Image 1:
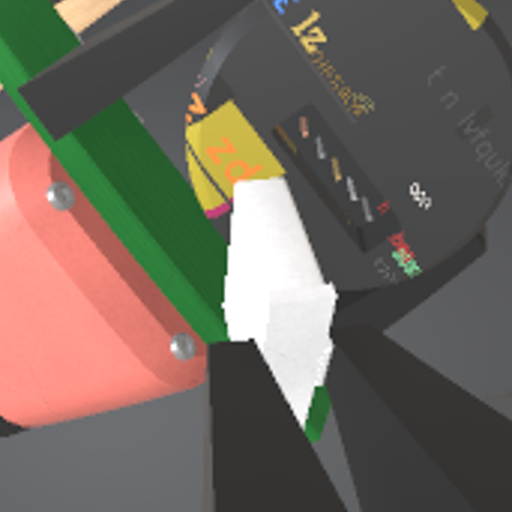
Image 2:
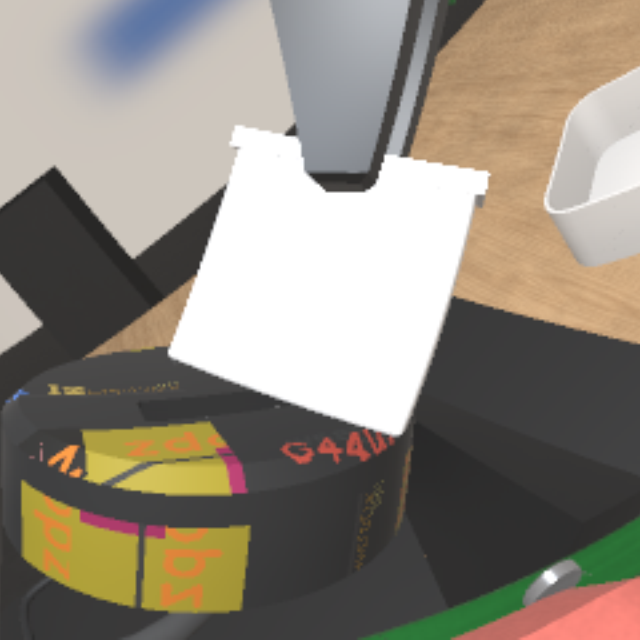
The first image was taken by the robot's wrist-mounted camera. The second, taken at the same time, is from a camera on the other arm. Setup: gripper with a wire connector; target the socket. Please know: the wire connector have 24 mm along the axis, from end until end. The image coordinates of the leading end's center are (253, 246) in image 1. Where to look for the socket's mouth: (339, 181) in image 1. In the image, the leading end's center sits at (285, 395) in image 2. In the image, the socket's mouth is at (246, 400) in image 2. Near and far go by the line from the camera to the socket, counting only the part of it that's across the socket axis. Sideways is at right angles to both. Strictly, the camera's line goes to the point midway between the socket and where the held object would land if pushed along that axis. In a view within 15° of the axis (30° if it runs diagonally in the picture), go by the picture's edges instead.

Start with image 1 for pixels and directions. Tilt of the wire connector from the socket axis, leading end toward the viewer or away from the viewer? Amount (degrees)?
toward, 17°

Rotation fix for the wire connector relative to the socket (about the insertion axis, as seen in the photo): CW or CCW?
CCW

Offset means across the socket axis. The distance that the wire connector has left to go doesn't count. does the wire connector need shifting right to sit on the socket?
yes

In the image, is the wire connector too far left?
Yes

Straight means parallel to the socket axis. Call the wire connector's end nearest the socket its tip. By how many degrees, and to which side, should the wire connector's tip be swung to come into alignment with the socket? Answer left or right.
12 degrees, right

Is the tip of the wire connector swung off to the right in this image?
No.

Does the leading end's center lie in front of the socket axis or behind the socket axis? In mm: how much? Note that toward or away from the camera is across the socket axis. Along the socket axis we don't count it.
behind, 6.9 mm
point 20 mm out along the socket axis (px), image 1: (350, 239)
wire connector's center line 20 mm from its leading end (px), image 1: (282, 351)
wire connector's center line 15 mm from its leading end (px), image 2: (338, 246)
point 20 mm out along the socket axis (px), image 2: (248, 233)
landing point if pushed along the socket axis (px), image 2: (283, 444)
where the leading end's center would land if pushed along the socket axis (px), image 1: (254, 231)

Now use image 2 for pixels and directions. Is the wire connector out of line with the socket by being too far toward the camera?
Yes

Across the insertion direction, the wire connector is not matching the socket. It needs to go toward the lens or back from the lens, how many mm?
Back from the lens, 13.5 mm.

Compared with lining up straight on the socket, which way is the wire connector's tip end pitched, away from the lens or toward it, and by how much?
Toward the lens, 9°

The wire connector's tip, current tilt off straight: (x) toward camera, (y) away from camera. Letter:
x
